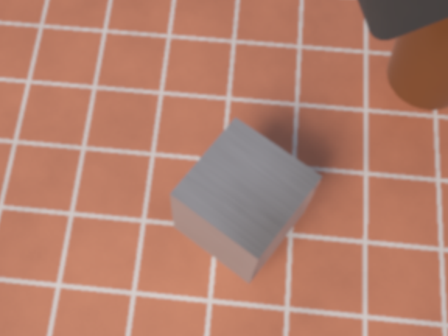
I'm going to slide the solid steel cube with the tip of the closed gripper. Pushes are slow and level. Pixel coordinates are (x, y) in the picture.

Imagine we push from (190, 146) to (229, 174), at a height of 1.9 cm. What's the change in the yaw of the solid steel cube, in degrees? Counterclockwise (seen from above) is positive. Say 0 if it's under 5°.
-21
